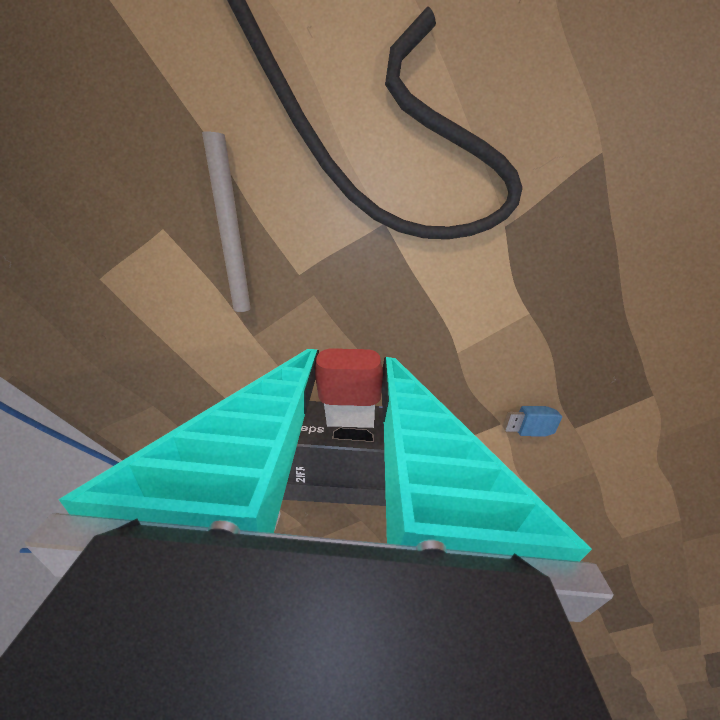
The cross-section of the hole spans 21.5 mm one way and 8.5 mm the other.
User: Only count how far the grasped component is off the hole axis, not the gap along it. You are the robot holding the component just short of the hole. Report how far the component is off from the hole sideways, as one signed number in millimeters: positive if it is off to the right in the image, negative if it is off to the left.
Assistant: -2.0 mm

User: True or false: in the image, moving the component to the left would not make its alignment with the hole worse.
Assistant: False

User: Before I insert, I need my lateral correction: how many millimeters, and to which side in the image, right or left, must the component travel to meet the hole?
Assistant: 2.0 mm, right

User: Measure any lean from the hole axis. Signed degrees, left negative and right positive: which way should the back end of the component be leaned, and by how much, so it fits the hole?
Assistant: +5°

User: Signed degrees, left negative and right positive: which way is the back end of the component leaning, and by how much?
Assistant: -5°

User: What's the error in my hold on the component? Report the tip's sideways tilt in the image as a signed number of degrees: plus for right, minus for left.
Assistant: 5°

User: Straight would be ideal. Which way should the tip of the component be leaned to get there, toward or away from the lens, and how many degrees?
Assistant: Toward the lens, 14°

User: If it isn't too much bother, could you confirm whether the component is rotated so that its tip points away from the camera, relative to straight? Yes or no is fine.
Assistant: Yes

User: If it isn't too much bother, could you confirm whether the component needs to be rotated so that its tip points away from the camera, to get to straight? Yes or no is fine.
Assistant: No

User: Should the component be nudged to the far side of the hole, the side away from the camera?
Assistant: Yes

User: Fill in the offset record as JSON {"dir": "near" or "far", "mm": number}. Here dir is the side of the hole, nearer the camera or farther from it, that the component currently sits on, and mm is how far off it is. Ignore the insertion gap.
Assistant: {"dir": "near", "mm": 17.3}
